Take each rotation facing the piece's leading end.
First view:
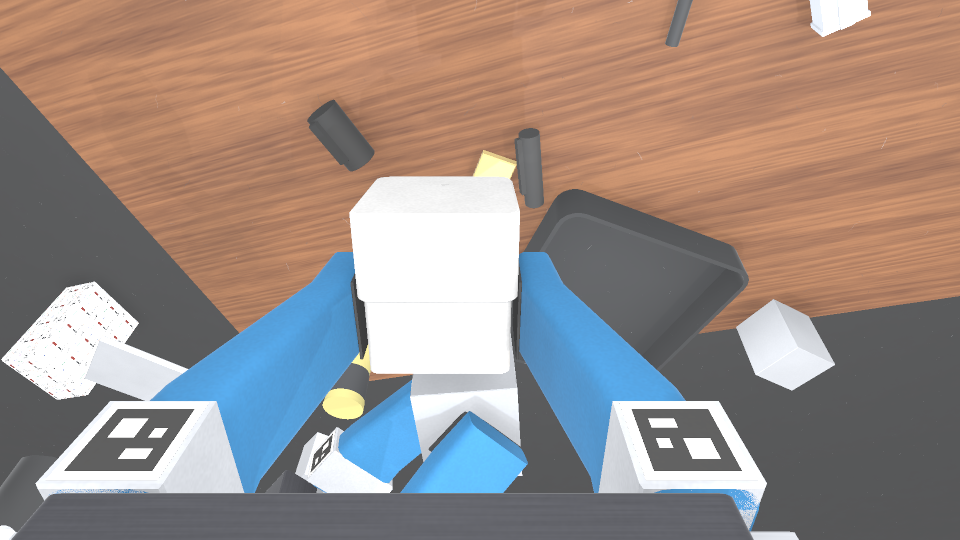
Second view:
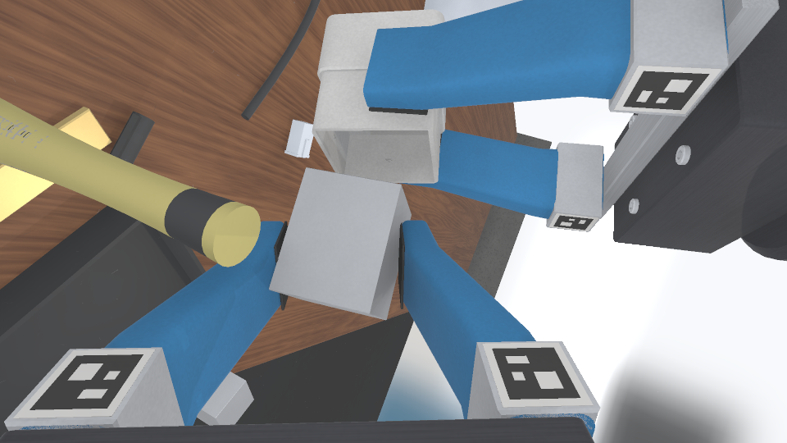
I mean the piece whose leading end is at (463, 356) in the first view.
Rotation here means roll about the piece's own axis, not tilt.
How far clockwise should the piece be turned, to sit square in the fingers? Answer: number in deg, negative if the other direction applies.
-10.4
